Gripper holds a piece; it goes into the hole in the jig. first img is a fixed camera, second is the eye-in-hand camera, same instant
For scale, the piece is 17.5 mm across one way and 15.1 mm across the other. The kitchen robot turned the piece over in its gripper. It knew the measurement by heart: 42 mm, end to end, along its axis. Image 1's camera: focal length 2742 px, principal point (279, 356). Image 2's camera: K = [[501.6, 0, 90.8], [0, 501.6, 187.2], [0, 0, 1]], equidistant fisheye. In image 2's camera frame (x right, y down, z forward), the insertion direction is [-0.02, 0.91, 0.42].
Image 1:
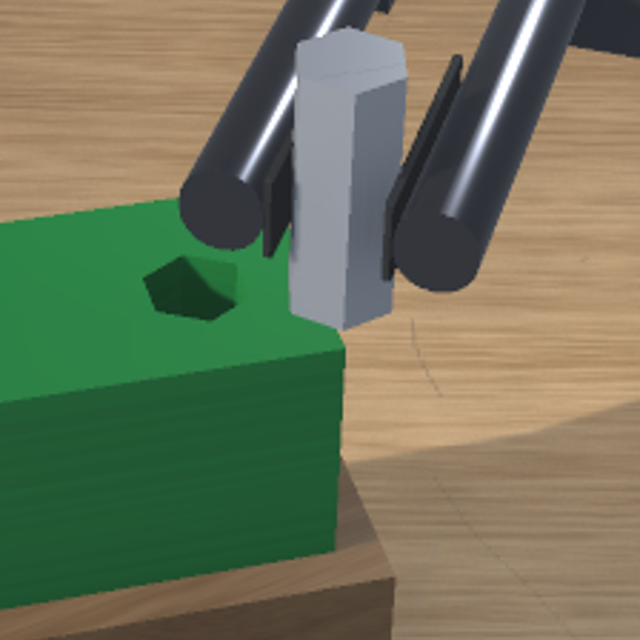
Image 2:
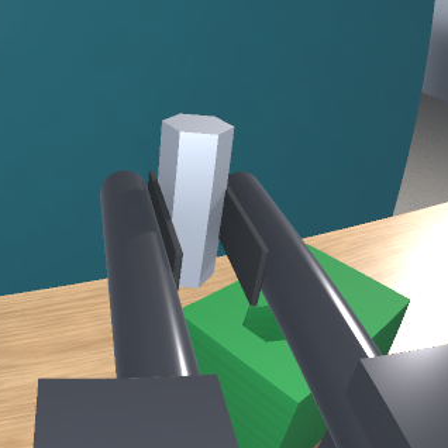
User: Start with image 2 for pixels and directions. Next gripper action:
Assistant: Turn the piece 13.4 degrees counterclockwise, as seen from its top. Shift the piece 27.5 mm right. Then guide it straight in.
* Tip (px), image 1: (339, 295)
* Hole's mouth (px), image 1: (196, 287)
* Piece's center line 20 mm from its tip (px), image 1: (345, 186)
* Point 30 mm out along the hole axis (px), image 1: (198, 130)
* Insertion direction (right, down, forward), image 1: [-0.03, 0.78, 0.63]
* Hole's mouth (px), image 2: (271, 322)
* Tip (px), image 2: (182, 270)
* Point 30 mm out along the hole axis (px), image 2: (294, 229)
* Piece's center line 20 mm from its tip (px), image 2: (190, 205)
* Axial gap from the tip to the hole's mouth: 12.0 mm
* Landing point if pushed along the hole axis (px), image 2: (177, 305)
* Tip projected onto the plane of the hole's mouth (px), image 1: (336, 357)
